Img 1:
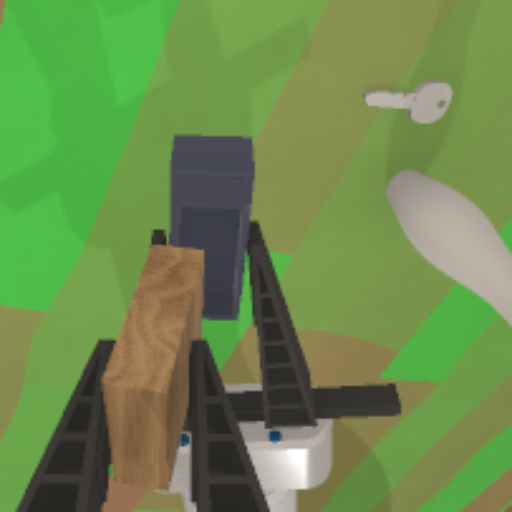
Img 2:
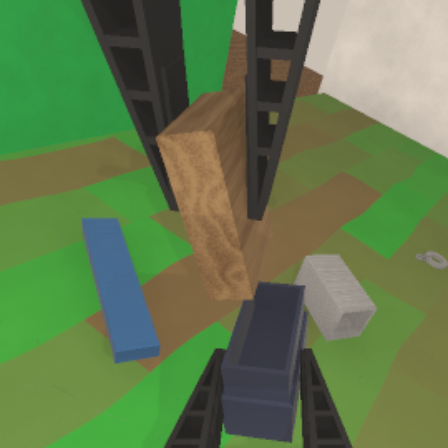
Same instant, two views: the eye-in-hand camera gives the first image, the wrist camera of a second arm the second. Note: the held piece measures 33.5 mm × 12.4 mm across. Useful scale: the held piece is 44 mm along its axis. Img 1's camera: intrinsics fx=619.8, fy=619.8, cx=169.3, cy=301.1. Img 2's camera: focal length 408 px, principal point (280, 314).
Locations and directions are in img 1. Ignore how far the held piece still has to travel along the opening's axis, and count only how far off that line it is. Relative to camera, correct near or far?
Far
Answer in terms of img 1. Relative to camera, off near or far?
Near
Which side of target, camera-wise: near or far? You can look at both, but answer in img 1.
Near.
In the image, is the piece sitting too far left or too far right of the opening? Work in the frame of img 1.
Left
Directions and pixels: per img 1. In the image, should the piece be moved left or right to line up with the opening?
Right
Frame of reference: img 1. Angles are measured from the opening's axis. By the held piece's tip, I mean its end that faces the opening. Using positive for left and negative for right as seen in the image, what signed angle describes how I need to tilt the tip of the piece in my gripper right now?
8°
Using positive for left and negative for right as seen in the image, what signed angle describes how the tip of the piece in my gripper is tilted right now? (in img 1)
-8°
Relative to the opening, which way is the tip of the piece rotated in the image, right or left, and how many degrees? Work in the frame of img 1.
Right, 8 degrees
